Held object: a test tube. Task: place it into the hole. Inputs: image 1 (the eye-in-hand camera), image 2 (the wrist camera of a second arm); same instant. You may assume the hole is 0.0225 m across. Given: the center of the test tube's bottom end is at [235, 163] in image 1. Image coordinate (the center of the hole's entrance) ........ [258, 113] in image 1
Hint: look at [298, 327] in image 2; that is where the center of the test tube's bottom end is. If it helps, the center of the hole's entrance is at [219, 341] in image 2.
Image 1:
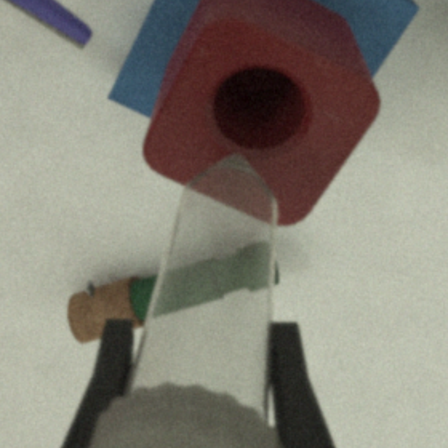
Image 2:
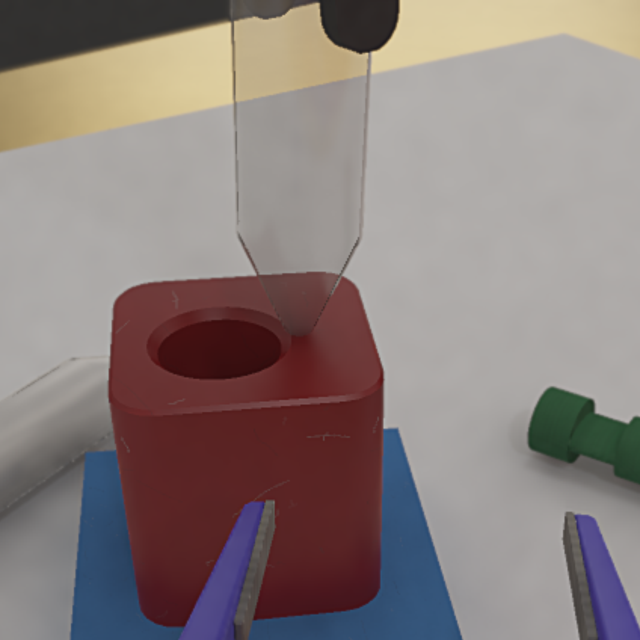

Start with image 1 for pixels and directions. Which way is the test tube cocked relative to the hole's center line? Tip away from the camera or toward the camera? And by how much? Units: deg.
0°
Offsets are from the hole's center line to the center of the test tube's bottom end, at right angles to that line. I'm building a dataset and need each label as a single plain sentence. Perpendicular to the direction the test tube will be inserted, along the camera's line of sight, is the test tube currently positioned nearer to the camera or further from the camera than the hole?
It is positioned further from the camera.
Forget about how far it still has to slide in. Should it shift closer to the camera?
Yes
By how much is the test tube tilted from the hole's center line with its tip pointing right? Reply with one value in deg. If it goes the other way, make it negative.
4
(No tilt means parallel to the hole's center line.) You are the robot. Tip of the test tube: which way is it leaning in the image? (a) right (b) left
a
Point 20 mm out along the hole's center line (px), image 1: [259, 156]
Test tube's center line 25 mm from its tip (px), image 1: [225, 225]
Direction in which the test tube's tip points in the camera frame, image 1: [0.12, -0.41, 0.90]
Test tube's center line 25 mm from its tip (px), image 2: [300, 202]
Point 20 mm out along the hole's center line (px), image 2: [211, 239]
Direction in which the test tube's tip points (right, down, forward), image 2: [-0.04, 0.78, 0.62]
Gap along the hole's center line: 1 mm
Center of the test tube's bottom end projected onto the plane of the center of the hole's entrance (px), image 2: [298, 332]
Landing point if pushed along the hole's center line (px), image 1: [235, 161]
